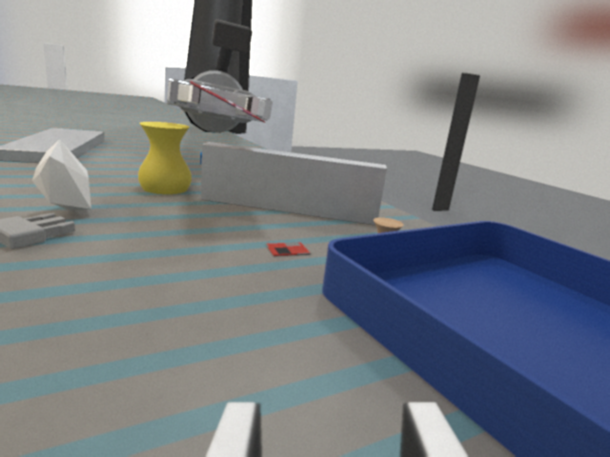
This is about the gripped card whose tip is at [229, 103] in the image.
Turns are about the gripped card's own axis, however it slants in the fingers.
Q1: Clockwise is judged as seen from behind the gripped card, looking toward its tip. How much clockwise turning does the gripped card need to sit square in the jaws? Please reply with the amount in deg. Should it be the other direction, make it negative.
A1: 17
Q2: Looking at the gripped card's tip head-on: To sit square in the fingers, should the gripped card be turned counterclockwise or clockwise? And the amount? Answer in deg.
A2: 17 degrees counterclockwise
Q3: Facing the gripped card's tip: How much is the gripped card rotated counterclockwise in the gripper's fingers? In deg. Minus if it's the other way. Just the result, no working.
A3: -17
